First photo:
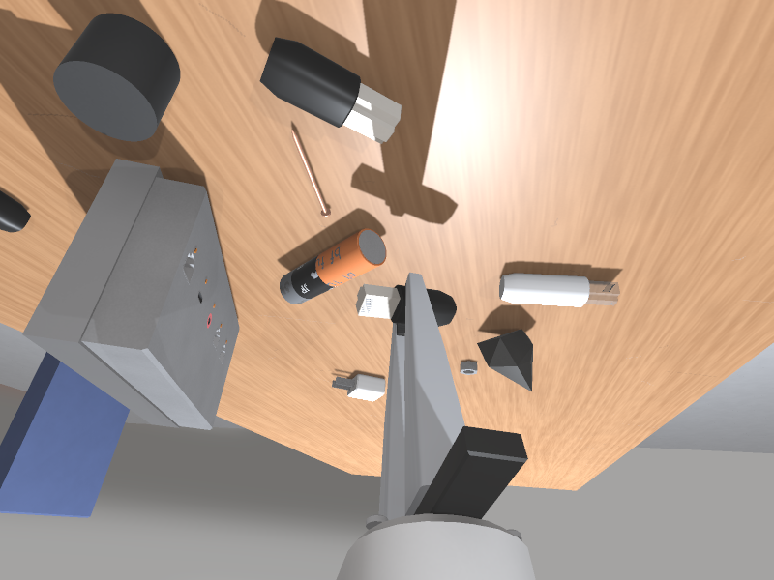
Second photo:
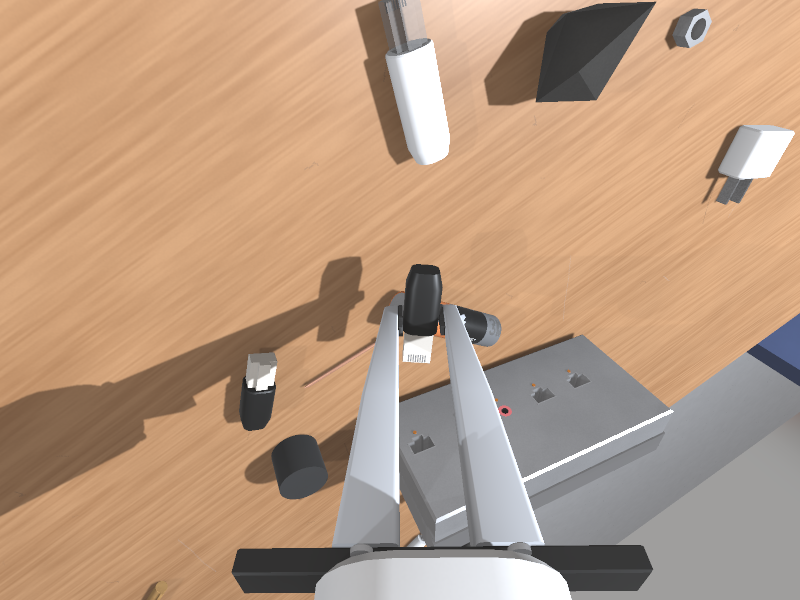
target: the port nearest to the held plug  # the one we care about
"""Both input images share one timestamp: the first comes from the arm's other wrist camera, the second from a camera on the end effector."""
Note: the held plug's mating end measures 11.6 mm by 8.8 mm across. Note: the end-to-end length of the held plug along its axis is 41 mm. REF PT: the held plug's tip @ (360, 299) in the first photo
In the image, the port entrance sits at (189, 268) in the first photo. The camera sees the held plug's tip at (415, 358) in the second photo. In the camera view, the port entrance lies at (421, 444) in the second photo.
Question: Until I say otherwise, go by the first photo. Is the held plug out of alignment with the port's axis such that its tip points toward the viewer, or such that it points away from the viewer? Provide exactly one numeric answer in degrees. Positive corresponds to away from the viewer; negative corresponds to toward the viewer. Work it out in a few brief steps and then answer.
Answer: If it were straight, the held plug would be seen about 95° from end-on
It's seen about 108° from end-on
Its rear end leans 108 - 95 = 13° away from the viewer, so its tip points toward the viewer
Answer: -13
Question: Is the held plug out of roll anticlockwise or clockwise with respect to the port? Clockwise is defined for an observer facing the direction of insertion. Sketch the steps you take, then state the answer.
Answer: Across its tip, its midline runs from (356, 310) to (364, 288)
Matched to the port, that would run from (356, 305) to (365, 293)
So it's rolled about 24° clockwise
Answer: Clockwise
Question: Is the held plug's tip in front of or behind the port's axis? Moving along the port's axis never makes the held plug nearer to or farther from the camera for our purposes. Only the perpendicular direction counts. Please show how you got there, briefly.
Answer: The first photo: tip at (360, 299), port at (189, 268)
The second photo: tip at (415, 358), port at (421, 444)
Let g be the gap along the axis, d the offset away from the first photo's camera, and s the offset downward in the first photo
s ≈ 0.8 mm
In the first photo it looks 65.1 mm out along the axis: 0.96 g + 0.29 d = 65.1
In the second photo it looks -2.5 mm across the axis (right is positive): 0.59 d + 0.81 s = -2.5
Solving: g = 69.4 mm, d = -5.3 mm
Answer: In front
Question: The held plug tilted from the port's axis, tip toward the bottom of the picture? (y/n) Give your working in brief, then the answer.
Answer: Tip at (360, 299)
30 mm back along its center line: (426, 307)
If it were straight, that would be at (431, 311)
The difference has a component of 3.5 px toward the top of the picture
At about 2.36 px/mm, that's 3.5 / 2.36 = 1.5 mm
Its rear end leans asin(1.5 / 30) = 3° that way, so its tip points toward the bottom of the picture
Answer: Yes
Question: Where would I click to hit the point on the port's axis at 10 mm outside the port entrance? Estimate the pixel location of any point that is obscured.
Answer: (214, 272)
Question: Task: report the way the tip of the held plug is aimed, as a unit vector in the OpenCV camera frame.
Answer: [-0.93, -0.12, -0.35]
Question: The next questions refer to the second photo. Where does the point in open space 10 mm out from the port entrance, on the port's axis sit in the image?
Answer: (421, 433)
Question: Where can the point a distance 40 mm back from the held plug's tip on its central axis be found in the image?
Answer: (425, 272)
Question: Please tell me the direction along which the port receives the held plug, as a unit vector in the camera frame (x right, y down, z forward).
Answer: [0.04, 0.79, 0.61]
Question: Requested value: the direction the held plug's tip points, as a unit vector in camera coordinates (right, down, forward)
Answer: [-0.07, 0.90, 0.43]
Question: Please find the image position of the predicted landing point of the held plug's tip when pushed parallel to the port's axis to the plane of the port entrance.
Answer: (417, 452)
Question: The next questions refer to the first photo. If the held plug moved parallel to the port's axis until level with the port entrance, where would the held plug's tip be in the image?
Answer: (184, 269)
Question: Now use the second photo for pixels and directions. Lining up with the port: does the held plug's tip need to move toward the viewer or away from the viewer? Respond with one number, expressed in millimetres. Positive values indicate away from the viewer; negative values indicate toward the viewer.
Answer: 4.7
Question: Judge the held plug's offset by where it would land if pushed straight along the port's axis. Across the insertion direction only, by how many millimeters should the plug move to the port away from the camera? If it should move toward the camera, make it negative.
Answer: +4.7 mm
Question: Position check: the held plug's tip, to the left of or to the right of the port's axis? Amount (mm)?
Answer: Left, 2.5 mm
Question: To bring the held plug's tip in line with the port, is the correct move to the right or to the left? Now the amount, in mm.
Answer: Right, 2.5 mm
